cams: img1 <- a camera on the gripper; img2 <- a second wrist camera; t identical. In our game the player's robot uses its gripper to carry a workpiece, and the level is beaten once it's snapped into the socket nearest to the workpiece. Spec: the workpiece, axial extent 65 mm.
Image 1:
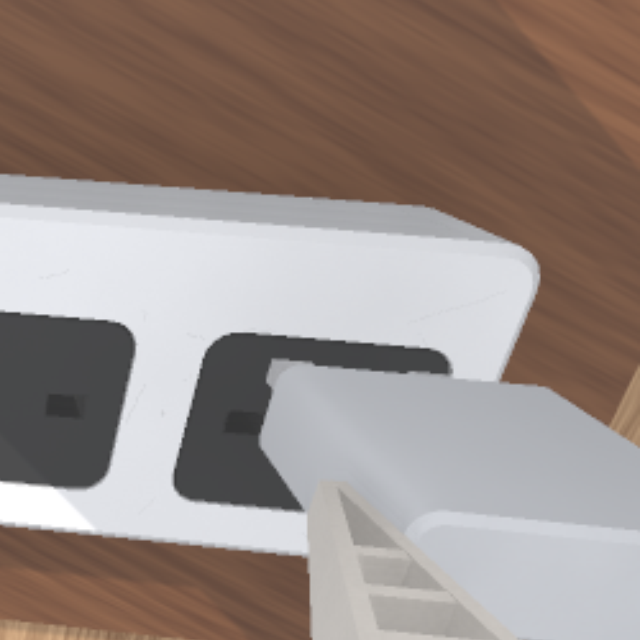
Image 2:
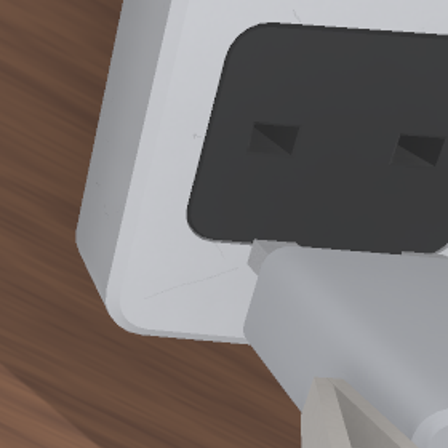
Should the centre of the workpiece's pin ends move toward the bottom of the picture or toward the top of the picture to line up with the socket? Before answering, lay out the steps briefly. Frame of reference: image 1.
Tip at (354, 376), socket at (306, 429)
Gap along the axis ≈ 10.9 mm
Pushed straight in, it lands at (331, 355)
Its miss has a component of 77.1 px toward the top of the picture
Scale that way ≈ 5.31 px/mm
Offset = 77.1 / 5.31 = 14.5 mm
Final answer: Down

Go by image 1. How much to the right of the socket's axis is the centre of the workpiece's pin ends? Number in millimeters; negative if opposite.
0.9

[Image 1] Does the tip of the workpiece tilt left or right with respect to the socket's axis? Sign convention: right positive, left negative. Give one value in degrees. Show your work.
Tip at (354, 376)
50 mm back along its center line: (512, 523)
If it were straight, that would be at (515, 524)
The difference has a component of 3.5 px left
At about 8.83 px/mm, that's 3.5 / 8.83 = 0.4 mm
Its back end leans asin(0.4 / 50) = 0° that way
Final answer: 0
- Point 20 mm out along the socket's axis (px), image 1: (347, 478)
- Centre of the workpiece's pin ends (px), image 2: (343, 258)
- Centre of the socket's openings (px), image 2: (346, 145)
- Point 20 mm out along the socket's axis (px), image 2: (403, 183)
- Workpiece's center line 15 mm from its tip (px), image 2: (386, 296)
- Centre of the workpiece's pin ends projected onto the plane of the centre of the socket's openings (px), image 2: (317, 234)
